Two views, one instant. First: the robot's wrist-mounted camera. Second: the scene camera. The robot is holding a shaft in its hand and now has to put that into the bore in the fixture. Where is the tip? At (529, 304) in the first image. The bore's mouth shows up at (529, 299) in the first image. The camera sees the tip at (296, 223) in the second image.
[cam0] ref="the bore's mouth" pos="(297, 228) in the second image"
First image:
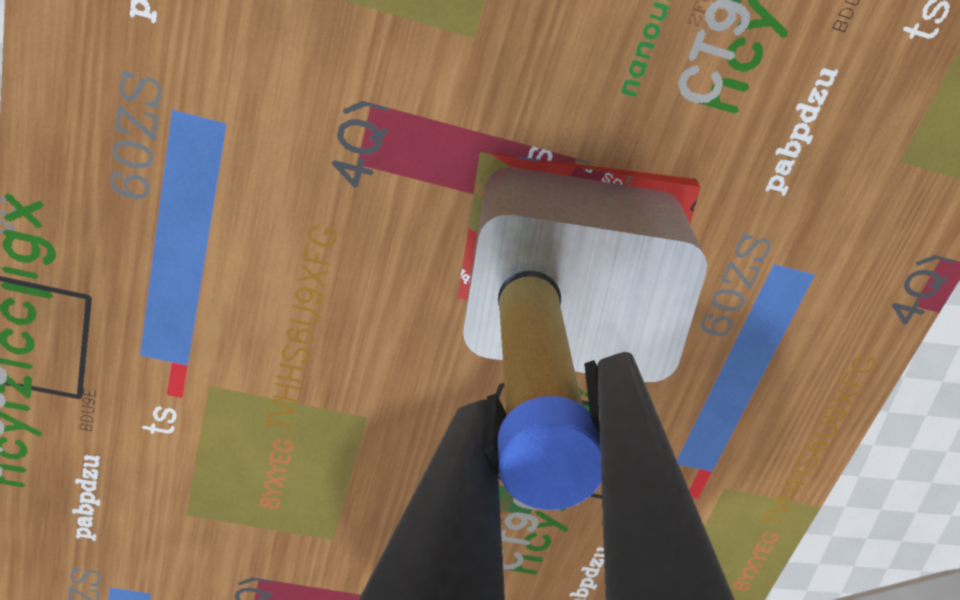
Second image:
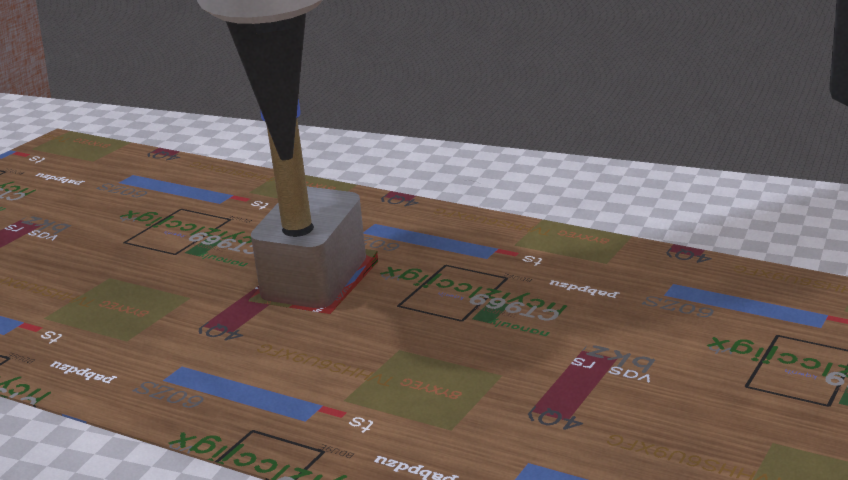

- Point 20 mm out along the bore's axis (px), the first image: (530, 340)
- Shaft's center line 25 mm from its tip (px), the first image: (536, 355)
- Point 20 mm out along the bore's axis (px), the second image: (292, 192)
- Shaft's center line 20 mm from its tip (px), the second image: (291, 185)
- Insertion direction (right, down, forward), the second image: [0.07, 0.86, 0.51]
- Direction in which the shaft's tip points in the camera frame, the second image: [0.09, 0.88, 0.46]
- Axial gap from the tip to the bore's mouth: 3.0 mm
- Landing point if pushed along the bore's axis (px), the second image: (297, 228)
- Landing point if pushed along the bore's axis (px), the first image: (528, 298)

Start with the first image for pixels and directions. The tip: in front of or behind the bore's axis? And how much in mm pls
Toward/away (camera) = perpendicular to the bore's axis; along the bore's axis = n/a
0.3 mm in front

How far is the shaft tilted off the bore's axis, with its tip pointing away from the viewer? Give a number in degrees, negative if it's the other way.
1

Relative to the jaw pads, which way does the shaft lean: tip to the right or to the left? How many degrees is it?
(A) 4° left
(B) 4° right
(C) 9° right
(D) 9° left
A

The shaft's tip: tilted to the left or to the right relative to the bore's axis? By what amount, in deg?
3° left
